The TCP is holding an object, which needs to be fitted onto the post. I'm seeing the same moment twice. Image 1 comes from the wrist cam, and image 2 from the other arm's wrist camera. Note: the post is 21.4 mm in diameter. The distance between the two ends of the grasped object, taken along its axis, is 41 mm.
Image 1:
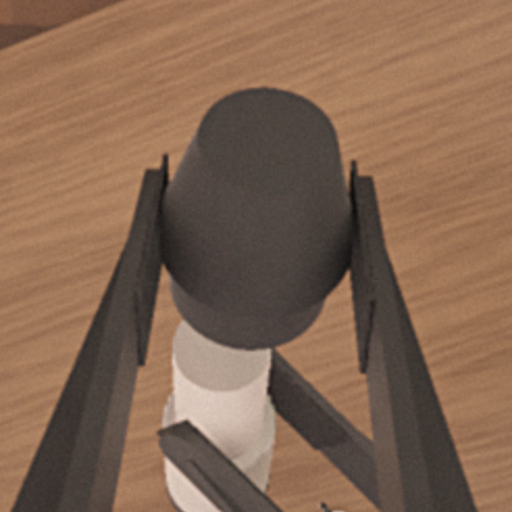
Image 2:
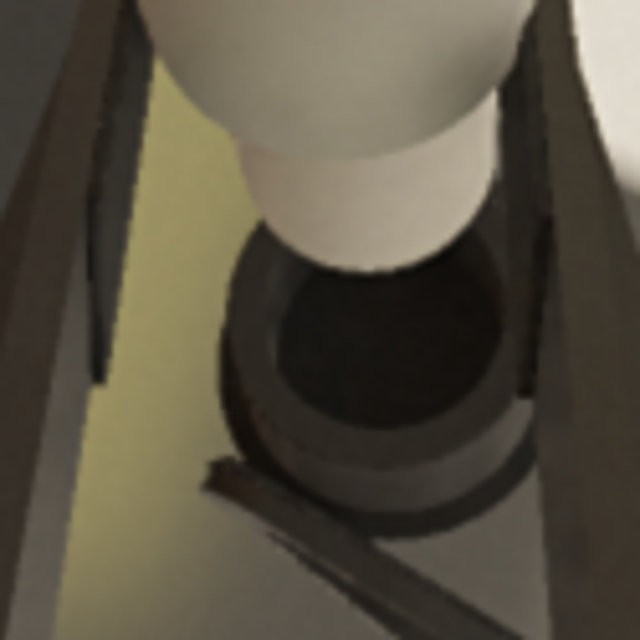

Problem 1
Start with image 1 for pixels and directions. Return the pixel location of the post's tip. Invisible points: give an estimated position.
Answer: [222, 346]
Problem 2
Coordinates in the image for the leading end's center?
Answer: [248, 278]
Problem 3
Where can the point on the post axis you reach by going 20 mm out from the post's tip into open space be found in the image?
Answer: [223, 296]
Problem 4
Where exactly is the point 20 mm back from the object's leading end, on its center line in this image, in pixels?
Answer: [257, 217]
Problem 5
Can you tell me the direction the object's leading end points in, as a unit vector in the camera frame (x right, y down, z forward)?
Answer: [-0.09, 0.66, 0.75]
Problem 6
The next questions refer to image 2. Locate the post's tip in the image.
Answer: [368, 145]
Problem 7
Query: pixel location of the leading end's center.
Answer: [383, 307]
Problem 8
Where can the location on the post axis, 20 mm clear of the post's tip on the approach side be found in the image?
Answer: [379, 218]
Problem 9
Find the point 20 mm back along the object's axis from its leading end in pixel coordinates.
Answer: [393, 369]
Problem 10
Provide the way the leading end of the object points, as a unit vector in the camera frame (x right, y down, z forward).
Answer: [-0.04, -0.52, -0.85]
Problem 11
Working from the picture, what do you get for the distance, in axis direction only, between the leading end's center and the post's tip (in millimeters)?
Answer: 31
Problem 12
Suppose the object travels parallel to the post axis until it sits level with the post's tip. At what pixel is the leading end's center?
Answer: [366, 207]
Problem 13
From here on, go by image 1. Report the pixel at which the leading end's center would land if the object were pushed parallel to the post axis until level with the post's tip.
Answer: [243, 357]
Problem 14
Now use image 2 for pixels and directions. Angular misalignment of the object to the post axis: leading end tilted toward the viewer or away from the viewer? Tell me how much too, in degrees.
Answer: 2° away
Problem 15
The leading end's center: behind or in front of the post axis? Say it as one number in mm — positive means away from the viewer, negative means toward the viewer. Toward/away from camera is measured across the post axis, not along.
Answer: -5
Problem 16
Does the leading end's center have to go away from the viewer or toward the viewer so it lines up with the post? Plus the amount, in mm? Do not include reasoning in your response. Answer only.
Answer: 5 mm away
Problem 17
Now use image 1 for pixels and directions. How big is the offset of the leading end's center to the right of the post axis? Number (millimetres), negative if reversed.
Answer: 5
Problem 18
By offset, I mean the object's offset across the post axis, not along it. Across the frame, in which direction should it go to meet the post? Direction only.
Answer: left
